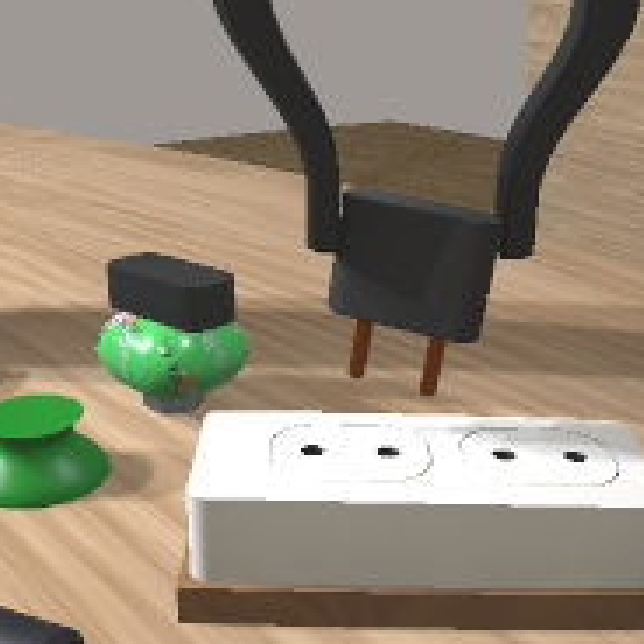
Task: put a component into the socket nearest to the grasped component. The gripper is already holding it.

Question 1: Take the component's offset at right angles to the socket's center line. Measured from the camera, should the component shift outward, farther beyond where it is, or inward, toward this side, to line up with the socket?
Inward
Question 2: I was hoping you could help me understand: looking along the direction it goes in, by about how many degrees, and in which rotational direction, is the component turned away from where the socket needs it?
16° clockwise
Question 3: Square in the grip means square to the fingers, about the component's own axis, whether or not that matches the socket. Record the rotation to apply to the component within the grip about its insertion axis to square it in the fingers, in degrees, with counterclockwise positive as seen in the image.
+16°
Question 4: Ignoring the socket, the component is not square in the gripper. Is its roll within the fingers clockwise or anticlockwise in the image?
Clockwise
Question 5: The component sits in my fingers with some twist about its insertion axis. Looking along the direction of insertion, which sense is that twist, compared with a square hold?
Clockwise
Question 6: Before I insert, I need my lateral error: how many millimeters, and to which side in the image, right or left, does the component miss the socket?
9.6 mm, right
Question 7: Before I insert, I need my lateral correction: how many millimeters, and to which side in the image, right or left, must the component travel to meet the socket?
9.6 mm, left
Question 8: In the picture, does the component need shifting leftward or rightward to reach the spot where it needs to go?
It needs shifting leftward.
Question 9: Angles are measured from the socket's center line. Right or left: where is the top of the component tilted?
right
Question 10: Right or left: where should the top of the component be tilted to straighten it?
left
